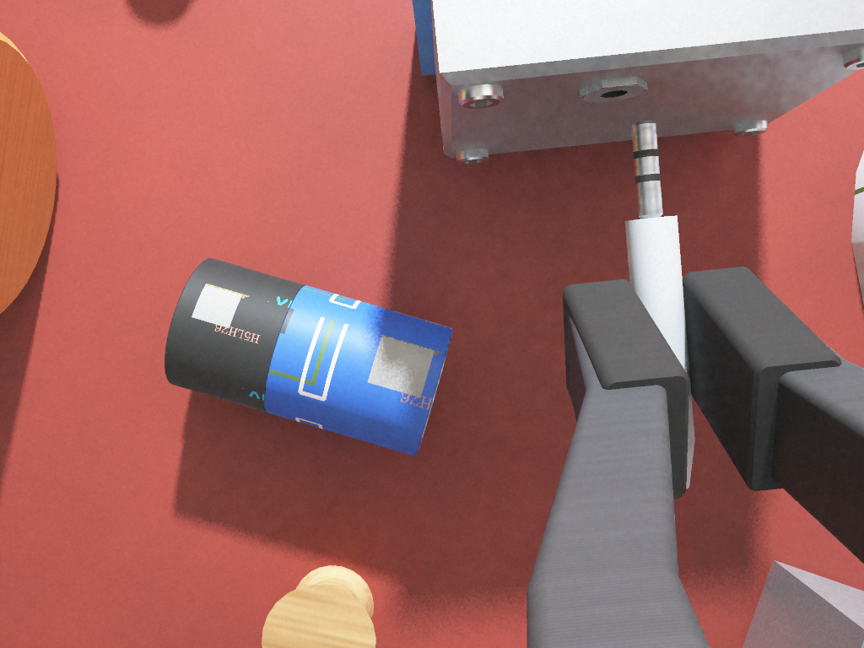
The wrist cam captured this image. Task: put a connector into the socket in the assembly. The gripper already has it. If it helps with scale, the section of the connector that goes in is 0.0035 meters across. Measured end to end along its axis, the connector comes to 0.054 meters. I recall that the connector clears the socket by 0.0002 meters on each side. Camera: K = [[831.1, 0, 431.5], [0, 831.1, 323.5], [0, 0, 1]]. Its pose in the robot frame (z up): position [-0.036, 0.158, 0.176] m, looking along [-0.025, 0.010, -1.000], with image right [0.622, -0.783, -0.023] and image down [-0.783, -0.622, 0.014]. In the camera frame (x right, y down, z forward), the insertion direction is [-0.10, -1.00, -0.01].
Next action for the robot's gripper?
Tilt the connector's back end 3 degrees nearer to the camera, pivoting on its tip. Move the connector 4 mm to the left. Then push it straight in.

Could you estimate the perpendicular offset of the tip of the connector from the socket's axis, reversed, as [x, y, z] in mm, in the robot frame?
[-2.5, 2.6, -1.0]

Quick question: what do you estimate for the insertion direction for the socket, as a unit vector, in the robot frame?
[0.72, 0.70, 0.00]

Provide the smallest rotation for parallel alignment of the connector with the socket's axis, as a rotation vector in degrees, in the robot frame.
[-2, 2, 0]
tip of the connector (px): [643, 121]
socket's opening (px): [613, 93]
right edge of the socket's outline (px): [627, 91]
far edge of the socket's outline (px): [614, 97]
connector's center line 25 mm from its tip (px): [656, 293]
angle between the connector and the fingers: 69 degrees
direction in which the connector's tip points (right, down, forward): [-0.10, -0.99, -0.07]
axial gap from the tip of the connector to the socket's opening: 5 mm
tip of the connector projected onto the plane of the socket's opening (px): [640, 89]
